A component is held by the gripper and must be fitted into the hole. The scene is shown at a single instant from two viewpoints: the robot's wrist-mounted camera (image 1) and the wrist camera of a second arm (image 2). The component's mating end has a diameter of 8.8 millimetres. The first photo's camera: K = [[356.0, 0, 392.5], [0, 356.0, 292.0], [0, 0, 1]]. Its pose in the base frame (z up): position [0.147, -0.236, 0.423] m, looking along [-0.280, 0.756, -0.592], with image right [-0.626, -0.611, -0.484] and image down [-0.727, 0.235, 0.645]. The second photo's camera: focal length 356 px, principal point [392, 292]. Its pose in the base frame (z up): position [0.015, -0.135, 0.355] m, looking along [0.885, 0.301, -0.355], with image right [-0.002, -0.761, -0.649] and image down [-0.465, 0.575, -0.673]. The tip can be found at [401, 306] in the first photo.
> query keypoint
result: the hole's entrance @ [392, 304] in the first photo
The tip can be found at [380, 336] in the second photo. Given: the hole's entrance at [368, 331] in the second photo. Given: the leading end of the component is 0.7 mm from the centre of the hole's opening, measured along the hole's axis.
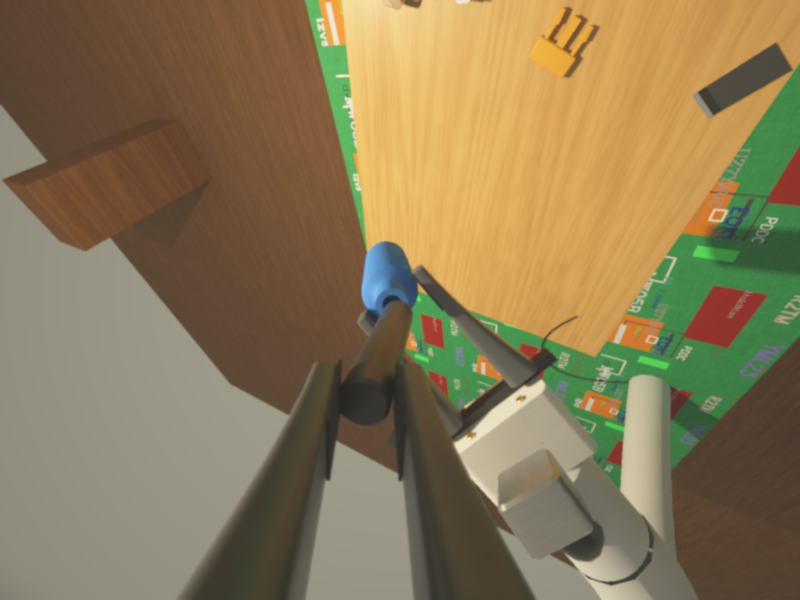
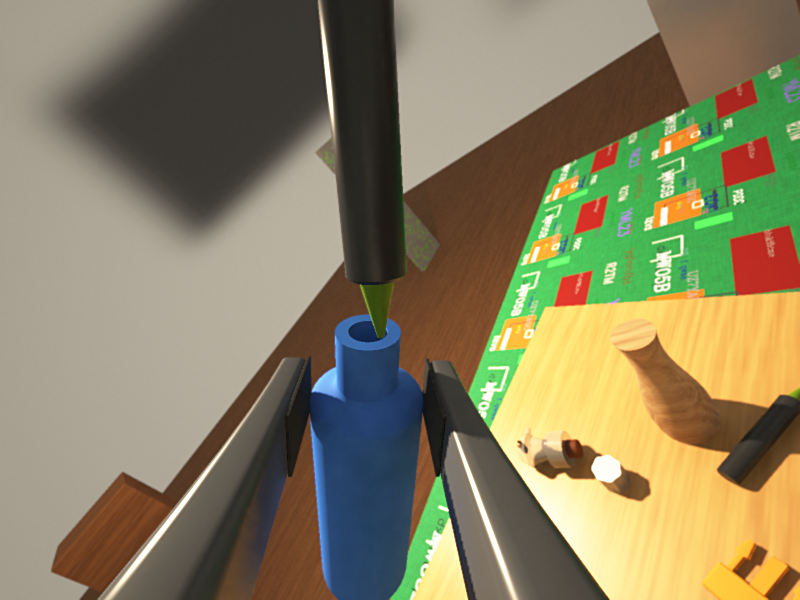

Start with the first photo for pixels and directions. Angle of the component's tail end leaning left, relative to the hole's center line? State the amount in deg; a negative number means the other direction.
9

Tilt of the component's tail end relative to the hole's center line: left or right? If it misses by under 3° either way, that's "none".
left

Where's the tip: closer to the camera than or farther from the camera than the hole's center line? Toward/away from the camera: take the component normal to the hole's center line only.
farther

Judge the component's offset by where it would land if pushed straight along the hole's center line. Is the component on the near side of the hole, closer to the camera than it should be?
No

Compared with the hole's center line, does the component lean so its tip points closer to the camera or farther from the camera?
farther

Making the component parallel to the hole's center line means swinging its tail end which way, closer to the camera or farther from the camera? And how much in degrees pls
farther, 5°
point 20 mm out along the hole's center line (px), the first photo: [393, 318]
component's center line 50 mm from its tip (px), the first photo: [387, 342]
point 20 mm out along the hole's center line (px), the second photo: [368, 258]
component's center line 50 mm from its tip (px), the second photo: [364, 116]
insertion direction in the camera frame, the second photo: [-0.04, 0.90, 0.44]
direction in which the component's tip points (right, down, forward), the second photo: [0.06, 0.95, 0.29]
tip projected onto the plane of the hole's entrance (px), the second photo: [380, 339]
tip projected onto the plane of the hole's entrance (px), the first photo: [401, 305]

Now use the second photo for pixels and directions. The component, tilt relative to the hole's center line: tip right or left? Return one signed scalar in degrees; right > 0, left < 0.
5

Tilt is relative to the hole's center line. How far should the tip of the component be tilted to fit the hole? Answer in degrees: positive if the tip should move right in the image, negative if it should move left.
-5°
